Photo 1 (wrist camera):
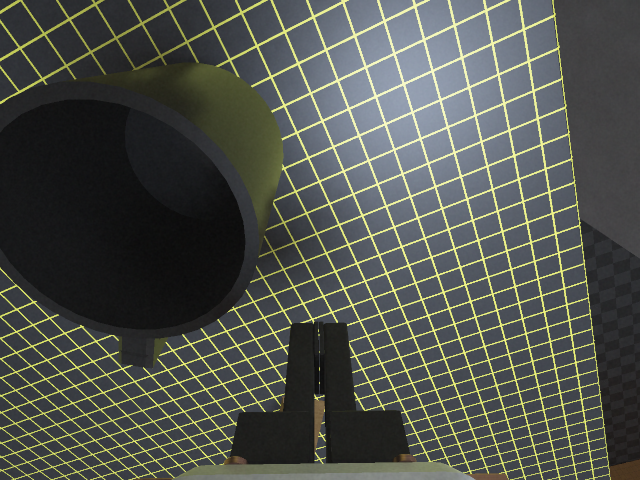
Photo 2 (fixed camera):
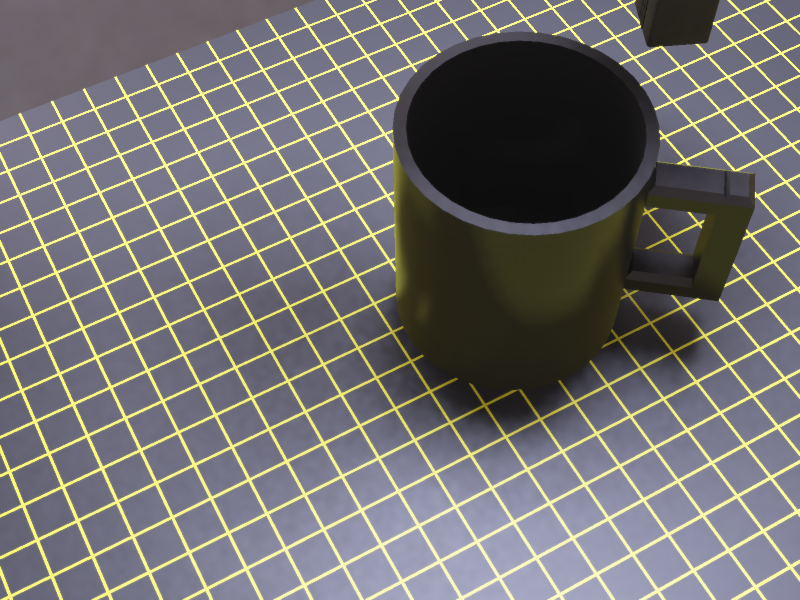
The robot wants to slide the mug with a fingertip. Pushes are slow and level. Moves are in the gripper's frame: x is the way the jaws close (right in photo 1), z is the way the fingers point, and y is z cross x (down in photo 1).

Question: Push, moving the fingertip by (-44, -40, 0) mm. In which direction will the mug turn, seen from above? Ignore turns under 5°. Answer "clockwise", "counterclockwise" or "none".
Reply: none

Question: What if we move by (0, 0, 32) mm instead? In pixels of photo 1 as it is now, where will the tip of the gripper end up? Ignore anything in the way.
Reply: (318, 288)

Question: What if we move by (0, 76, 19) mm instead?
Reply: (319, 429)
